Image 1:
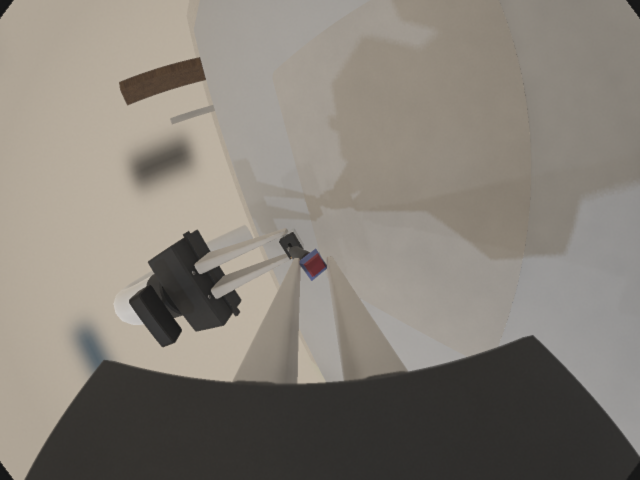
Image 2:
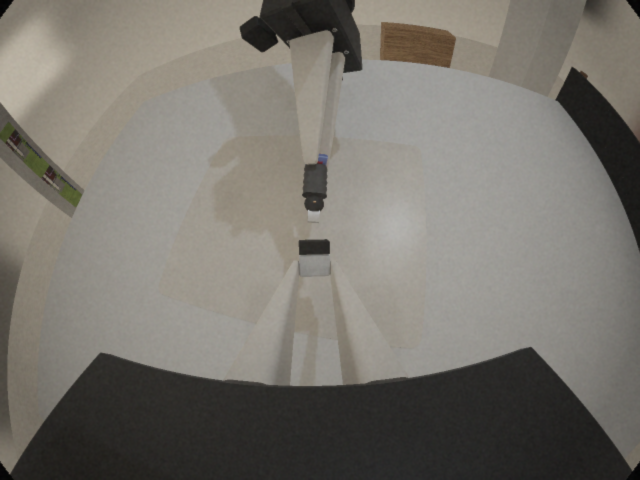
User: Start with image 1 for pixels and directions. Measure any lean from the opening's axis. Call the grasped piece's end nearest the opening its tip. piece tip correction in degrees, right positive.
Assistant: 20
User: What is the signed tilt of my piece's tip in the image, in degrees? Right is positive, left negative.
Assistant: -20°
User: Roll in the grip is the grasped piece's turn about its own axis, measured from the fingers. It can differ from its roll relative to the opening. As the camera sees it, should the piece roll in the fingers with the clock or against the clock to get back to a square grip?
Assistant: with the clock
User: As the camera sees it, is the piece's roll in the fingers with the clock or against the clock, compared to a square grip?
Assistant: against the clock
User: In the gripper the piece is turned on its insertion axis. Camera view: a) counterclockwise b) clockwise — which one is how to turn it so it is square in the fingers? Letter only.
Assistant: b
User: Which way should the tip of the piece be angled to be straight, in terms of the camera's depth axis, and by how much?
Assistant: Toward the camera, 14°
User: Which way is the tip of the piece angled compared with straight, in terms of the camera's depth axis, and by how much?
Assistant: Away from the camera, 14°
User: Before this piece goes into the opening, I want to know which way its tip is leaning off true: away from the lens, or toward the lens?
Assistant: Away from the lens
